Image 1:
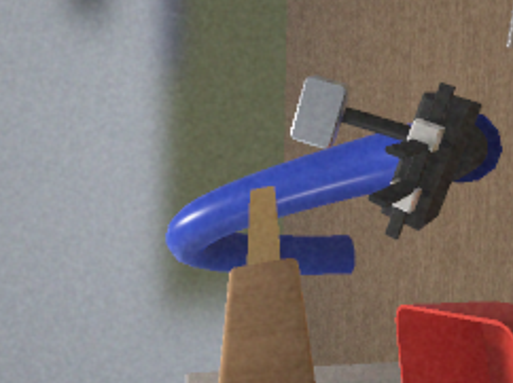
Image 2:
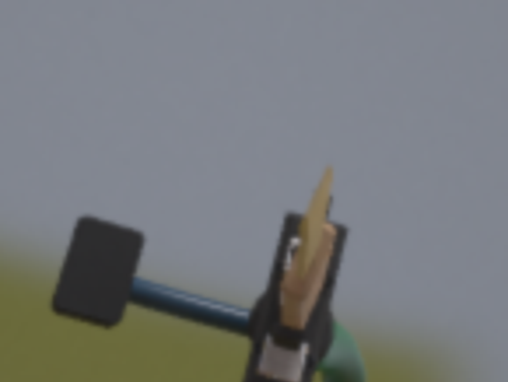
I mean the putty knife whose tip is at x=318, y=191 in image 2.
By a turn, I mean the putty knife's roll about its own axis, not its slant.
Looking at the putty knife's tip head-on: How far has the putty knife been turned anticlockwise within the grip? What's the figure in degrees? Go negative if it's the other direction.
-11
